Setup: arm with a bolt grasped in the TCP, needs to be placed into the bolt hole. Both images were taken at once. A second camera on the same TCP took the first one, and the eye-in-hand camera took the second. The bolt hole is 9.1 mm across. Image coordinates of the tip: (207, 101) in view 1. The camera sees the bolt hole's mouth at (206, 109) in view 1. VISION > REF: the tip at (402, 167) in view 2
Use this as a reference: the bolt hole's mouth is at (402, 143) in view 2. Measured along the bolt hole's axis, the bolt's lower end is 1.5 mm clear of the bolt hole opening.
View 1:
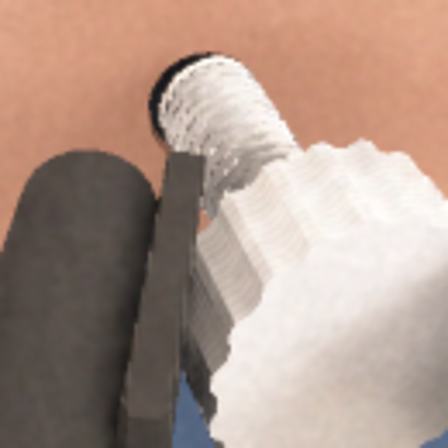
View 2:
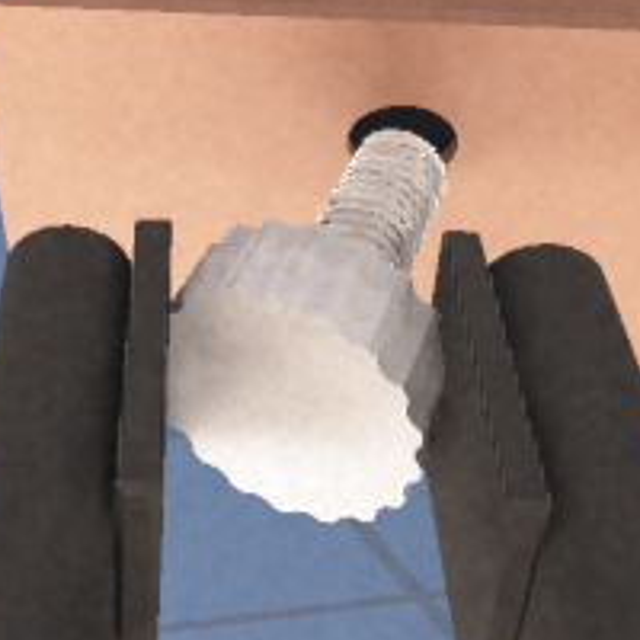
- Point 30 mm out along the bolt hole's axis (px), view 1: (208, 328)
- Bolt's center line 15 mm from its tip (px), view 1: (281, 226)
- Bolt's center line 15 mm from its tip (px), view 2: (342, 285)
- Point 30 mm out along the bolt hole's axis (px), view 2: (422, 498)
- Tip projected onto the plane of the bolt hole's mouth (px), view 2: (401, 153)
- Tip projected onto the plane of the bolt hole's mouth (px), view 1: (206, 93)
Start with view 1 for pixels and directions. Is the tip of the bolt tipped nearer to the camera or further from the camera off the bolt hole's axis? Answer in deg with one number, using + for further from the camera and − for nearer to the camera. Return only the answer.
-13
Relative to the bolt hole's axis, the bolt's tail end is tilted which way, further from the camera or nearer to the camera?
Further
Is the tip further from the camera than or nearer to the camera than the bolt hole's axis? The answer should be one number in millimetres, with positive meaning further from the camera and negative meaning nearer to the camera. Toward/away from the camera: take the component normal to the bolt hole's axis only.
-1.3
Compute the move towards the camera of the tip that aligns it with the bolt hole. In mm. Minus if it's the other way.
-1.3
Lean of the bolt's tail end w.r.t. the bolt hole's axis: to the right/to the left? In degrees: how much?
19° right
